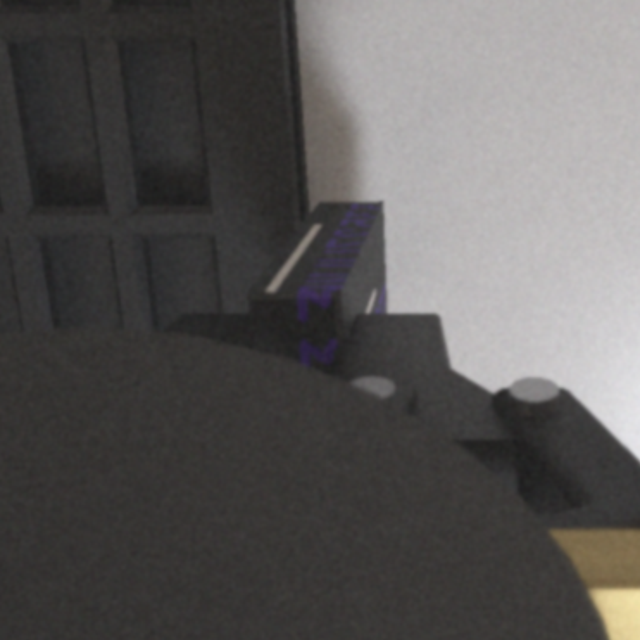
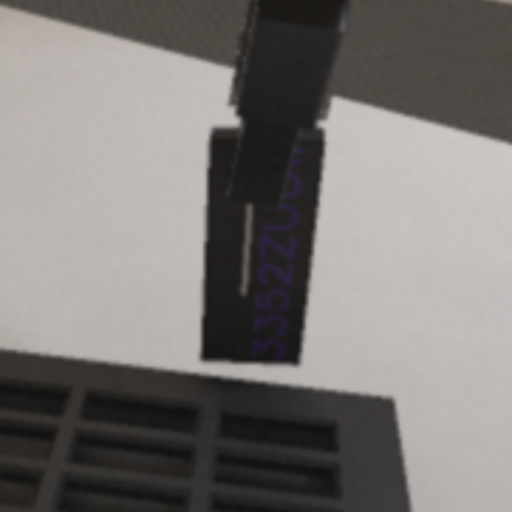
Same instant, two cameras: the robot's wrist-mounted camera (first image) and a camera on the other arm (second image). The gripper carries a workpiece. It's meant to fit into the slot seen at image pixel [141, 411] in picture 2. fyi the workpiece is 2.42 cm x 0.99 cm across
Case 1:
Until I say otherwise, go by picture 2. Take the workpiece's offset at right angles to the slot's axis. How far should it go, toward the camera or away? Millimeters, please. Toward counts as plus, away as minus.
+28.4 mm
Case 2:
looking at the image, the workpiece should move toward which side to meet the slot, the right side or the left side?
the left side
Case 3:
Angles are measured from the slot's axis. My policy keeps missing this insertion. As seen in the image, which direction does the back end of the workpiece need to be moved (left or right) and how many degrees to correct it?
Right, 5 degrees
